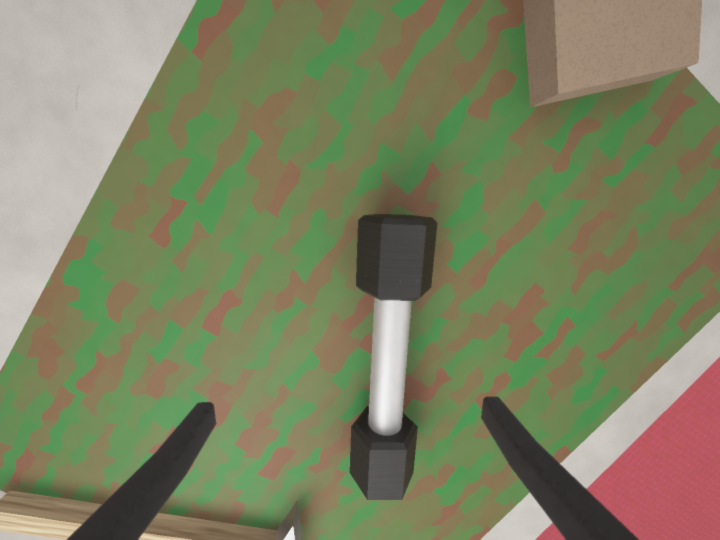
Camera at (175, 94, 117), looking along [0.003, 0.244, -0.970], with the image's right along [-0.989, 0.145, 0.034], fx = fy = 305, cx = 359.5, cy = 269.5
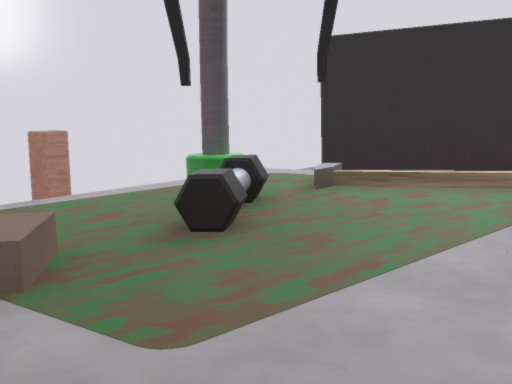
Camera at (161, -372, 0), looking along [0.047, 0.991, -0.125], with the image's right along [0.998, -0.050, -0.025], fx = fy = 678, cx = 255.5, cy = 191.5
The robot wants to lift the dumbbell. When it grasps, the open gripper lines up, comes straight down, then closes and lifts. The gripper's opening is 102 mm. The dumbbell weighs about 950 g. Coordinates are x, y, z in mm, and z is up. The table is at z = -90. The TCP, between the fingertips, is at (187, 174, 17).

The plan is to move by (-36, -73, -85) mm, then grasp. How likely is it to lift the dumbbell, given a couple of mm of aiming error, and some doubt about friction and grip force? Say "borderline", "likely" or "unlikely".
unlikely
